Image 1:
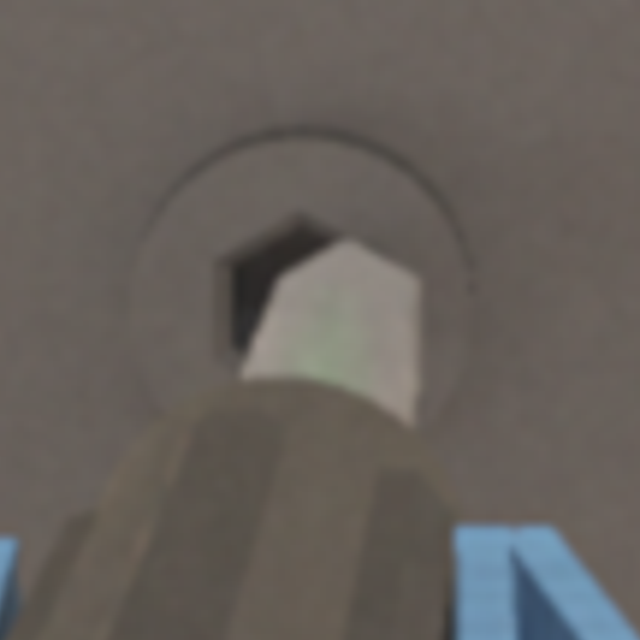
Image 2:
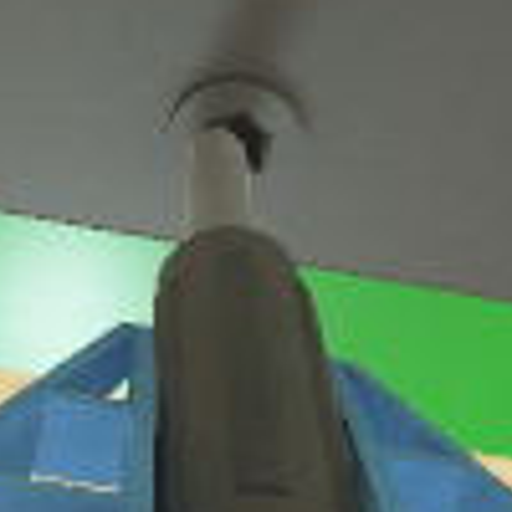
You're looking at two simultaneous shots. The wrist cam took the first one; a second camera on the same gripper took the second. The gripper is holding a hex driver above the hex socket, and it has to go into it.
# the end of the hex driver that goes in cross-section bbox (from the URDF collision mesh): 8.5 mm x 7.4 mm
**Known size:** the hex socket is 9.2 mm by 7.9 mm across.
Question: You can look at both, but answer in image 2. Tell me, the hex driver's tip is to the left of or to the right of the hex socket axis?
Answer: left
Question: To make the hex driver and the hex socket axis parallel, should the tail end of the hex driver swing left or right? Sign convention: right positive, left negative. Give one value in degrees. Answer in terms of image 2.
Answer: -3
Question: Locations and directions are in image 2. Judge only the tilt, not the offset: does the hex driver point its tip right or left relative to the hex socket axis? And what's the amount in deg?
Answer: 3 degrees left
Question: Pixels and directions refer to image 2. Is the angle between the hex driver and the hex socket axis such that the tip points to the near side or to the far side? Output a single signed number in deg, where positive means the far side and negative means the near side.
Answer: -1
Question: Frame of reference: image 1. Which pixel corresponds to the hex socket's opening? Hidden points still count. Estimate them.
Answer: [301, 310]
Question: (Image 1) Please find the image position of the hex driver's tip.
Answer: [349, 315]
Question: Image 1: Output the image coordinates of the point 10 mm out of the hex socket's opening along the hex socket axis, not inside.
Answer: [293, 362]
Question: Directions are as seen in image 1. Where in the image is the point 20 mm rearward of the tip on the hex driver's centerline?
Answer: [318, 429]
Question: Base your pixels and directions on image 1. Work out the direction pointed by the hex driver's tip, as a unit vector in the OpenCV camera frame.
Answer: [0.03, -0.03, 1.00]
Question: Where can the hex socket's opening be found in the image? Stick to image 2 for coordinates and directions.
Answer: [234, 147]
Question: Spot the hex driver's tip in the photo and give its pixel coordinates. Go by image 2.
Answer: [214, 153]
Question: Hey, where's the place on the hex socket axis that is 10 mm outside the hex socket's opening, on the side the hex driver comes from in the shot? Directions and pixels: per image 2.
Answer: [235, 176]
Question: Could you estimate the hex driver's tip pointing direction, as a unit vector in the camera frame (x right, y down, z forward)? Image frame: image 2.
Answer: [0.00, -0.33, 0.95]
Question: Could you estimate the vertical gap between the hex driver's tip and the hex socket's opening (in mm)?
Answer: 2.5
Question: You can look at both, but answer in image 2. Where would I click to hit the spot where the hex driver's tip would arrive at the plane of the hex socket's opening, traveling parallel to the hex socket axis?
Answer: [214, 146]
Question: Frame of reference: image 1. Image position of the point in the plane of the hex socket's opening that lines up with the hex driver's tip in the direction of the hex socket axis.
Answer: [350, 302]
